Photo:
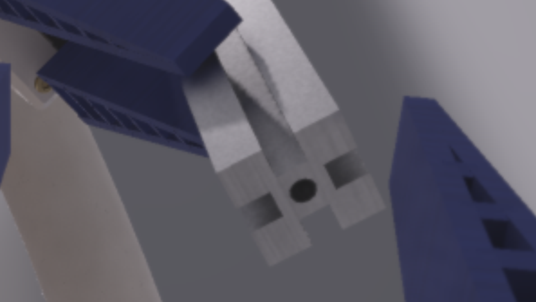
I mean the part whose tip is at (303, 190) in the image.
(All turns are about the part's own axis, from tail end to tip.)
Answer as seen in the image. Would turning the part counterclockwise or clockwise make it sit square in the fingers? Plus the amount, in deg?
11 degrees counterclockwise
